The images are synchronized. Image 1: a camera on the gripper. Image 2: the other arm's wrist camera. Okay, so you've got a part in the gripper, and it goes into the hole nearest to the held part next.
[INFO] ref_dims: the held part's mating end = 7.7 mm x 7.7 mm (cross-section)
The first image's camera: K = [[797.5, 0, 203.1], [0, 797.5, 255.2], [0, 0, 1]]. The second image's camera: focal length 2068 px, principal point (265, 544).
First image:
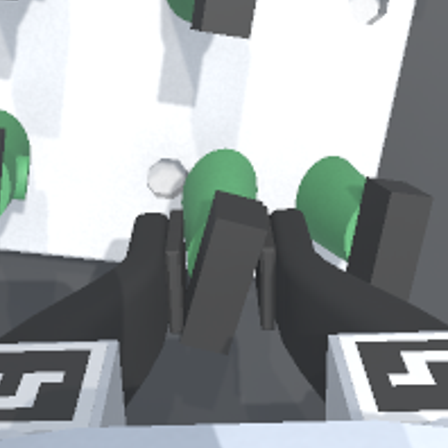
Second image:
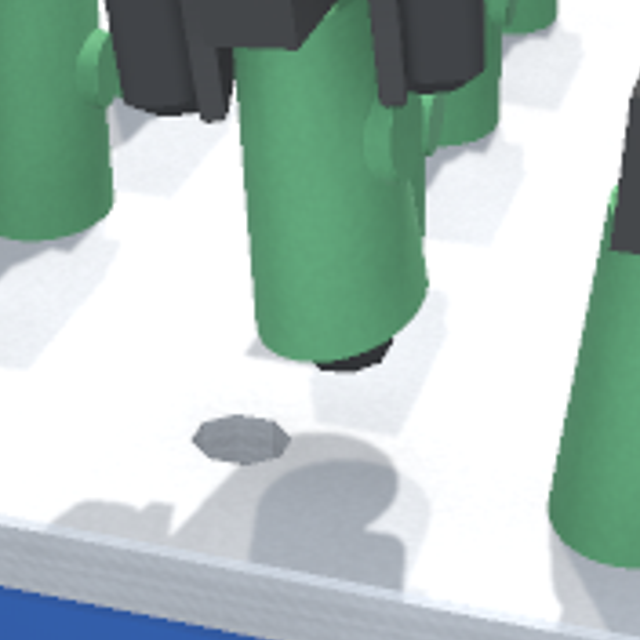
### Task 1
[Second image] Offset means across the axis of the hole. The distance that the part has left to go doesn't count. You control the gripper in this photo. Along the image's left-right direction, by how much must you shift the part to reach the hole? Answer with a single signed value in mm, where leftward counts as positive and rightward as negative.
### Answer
+9.5 mm
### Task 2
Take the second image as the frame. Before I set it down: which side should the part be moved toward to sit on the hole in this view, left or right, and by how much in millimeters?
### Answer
Left, 9.5 millimeters
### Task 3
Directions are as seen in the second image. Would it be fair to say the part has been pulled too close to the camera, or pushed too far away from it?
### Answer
pulled
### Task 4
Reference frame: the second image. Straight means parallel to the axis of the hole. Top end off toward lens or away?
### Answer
toward
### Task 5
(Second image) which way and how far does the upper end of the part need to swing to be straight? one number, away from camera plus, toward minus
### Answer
+5.4°
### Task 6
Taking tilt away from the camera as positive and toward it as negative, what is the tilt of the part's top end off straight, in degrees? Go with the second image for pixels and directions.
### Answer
-5.4°
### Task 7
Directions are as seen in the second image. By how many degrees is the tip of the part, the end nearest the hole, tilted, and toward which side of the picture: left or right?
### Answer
9.4° to the right
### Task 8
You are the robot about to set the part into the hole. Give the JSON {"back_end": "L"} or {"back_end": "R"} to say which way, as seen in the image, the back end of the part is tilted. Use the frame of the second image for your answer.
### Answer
{"back_end": "L"}
